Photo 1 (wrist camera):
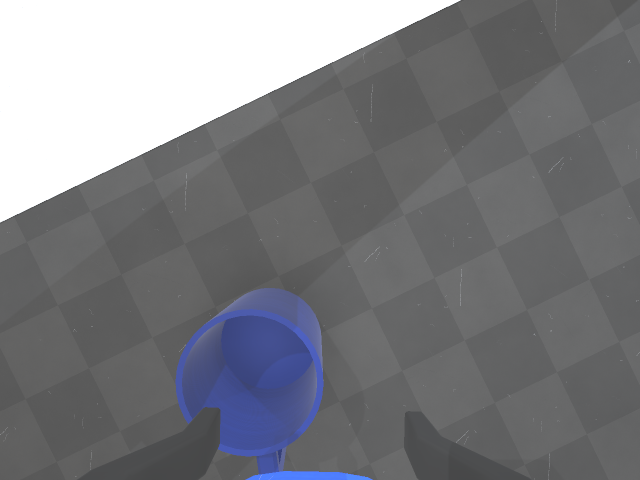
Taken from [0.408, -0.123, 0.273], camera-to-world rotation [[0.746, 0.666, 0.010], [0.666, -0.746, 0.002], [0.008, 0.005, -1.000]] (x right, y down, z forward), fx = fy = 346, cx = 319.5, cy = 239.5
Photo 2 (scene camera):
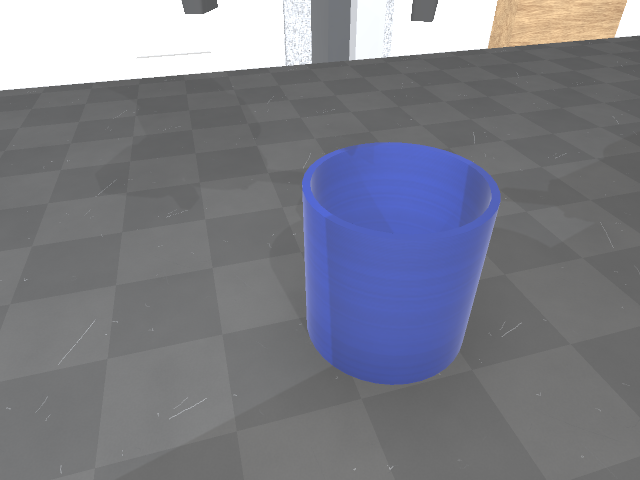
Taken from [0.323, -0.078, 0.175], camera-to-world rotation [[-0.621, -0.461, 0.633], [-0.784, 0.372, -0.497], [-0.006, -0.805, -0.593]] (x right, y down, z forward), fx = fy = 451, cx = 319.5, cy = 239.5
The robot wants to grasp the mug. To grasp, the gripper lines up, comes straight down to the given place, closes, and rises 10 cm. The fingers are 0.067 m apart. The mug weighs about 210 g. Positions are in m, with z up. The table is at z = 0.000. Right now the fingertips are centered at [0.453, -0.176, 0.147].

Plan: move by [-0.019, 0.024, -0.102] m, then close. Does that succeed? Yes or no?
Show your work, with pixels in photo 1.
Open fingertips: [266, 295] and [368, 298]
Their height above the table: 0.045 m
Way in: a finger hits the mug at [245, 309].
Answer: No

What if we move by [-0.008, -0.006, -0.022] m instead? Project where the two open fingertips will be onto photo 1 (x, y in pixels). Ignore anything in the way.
[210, 396] and [367, 399]
